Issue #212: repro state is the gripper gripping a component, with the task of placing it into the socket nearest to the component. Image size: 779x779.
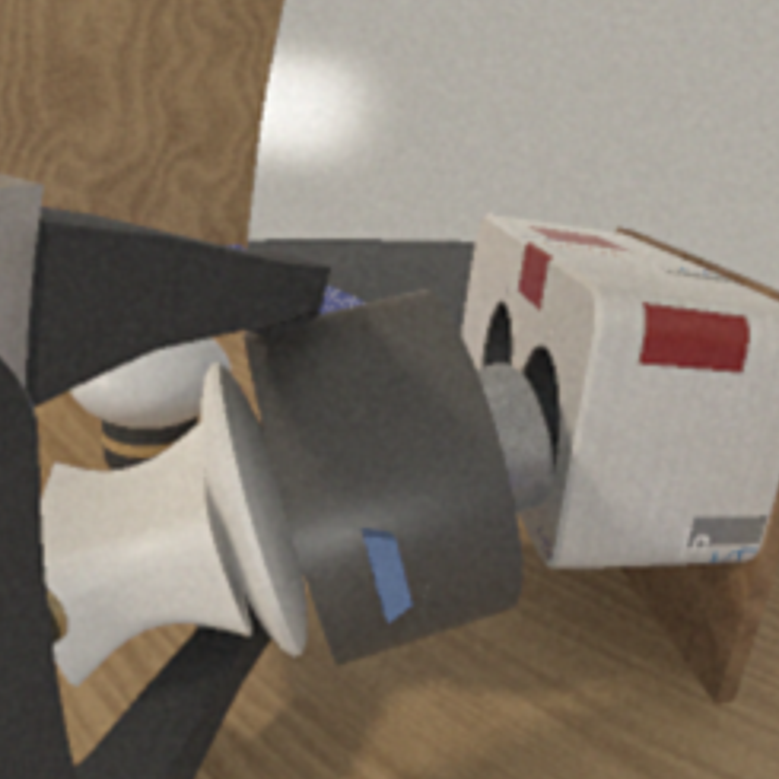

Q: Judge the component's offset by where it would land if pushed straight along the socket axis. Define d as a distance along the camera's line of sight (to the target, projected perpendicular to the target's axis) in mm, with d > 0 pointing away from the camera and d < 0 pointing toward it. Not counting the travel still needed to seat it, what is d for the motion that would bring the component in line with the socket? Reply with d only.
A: 7.2
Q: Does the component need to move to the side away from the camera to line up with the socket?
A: Yes
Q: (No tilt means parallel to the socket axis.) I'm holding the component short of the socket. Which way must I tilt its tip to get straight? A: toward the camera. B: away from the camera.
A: A
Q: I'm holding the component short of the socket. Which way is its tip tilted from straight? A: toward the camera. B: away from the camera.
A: B
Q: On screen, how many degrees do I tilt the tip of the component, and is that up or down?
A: 17°, down
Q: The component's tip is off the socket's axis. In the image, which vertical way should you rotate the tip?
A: Down
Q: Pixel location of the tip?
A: [523, 433]
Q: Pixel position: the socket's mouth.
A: [534, 424]
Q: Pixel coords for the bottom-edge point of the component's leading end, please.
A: [539, 500]
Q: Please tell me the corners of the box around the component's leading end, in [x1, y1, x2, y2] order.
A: [497, 365, 553, 500]
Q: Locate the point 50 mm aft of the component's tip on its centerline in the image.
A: [253, 509]
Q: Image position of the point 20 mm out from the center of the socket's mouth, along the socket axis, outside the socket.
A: [432, 419]
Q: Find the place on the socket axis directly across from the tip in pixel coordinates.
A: [513, 423]
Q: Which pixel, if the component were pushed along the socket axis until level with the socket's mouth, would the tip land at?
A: [545, 434]
